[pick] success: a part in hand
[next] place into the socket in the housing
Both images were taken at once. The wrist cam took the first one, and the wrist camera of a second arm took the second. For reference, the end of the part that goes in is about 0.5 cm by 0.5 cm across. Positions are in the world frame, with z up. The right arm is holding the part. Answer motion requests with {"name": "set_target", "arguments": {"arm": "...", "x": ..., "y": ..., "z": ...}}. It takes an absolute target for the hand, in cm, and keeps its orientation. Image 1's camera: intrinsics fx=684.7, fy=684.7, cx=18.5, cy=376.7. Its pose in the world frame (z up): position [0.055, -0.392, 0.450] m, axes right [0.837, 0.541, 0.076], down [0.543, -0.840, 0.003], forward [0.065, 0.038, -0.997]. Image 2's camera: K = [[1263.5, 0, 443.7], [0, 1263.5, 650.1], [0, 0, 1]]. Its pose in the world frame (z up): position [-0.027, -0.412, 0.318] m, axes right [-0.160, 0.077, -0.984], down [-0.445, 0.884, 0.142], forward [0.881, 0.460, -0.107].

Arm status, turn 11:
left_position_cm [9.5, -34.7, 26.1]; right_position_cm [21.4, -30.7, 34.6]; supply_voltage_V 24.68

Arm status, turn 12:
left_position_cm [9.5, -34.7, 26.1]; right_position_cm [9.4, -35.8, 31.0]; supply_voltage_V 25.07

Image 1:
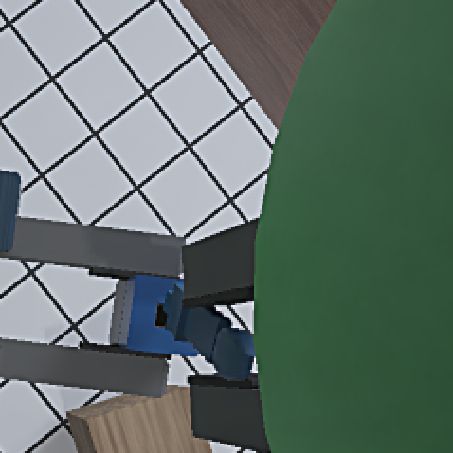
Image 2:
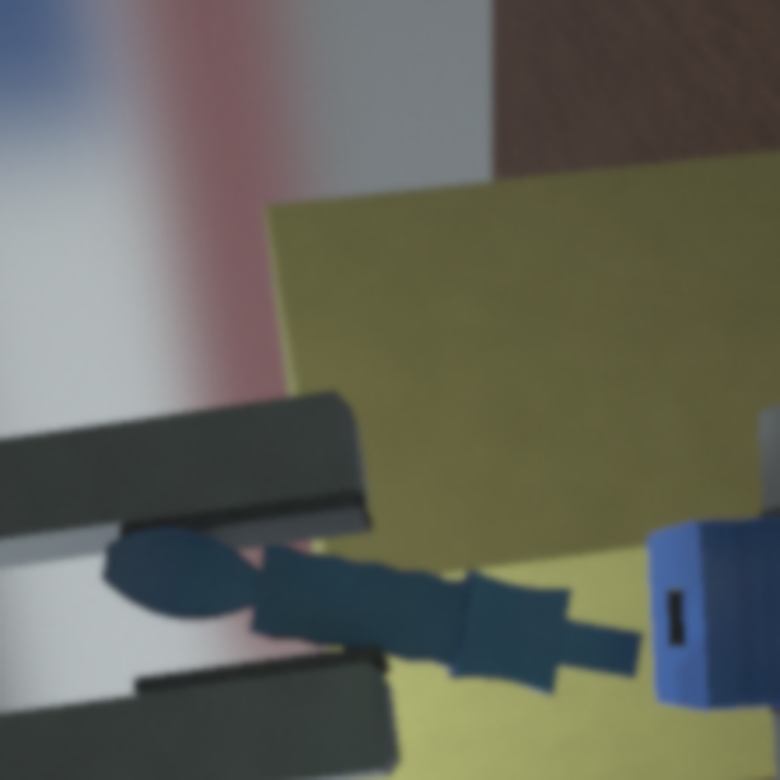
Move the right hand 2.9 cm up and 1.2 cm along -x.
{"name": "set_target", "arguments": {"arm": "right", "x": 8.2, "y": -35.8, "z": 33.9}}
